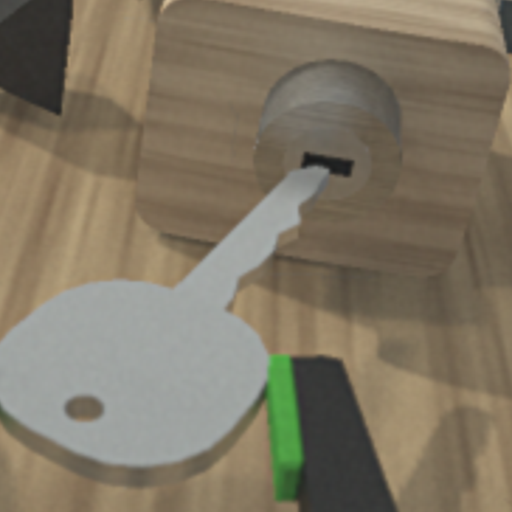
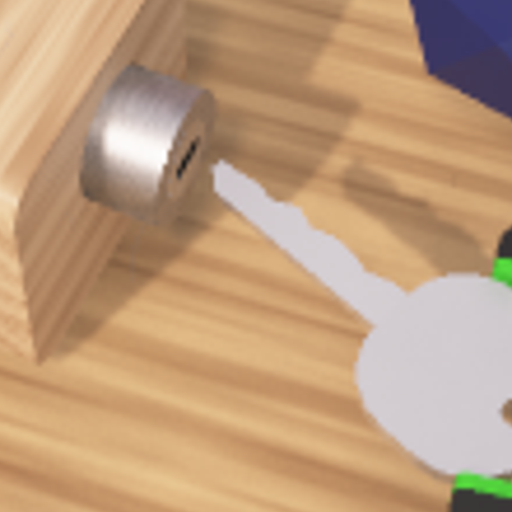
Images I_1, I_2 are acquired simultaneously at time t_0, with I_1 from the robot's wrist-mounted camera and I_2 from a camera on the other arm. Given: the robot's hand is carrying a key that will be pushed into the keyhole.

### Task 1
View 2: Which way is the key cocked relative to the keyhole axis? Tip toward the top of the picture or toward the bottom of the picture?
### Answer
up
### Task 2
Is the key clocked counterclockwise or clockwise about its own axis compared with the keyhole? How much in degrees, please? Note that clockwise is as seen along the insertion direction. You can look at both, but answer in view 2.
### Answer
counterclockwise, 6°
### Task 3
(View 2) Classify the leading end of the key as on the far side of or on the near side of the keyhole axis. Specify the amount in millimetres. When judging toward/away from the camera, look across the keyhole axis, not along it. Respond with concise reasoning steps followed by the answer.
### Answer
View 2: tip at (217, 168), keyhole at (186, 159)
View 1: tip at (322, 175), keyhole at (327, 164)
Let g be the gap along the axis, d the offset away from view 2's camera, and s the offset downward in view 2
s ≈ -0.4 mm
In view 2 it looks 4.7 mm out along the axis: 0.97 g + 0.26 d = 4.7
In view 1 it looks 1.5 mm out along the axis: 0.56 g + 0.73 d + 0.39 s = 1.5
Solving: g = 5.3 mm, d = -1.8 mm
Answer: near side, 1.8 mm
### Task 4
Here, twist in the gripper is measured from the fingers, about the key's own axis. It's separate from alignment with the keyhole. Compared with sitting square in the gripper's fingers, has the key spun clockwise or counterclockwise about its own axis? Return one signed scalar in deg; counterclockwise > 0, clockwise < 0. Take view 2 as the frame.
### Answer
-1
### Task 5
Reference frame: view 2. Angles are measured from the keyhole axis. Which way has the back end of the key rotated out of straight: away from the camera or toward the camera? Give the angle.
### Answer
Toward the camera, 13°
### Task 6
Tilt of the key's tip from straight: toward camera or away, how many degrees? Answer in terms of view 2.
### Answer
Away, 13°
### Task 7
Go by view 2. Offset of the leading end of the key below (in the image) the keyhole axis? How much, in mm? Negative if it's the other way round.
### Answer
-0.4
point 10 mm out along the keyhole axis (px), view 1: (323, 206)
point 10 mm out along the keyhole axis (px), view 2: (249, 182)
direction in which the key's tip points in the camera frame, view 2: [-0.67, -0.58, 0.45]
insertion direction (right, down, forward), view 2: [-0.90, -0.34, 0.28]
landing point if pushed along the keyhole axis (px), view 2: (184, 156)
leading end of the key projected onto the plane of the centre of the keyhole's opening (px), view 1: (324, 153)
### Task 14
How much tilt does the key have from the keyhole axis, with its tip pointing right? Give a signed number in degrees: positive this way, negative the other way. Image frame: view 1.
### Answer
22
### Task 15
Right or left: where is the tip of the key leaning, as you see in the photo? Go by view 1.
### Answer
right
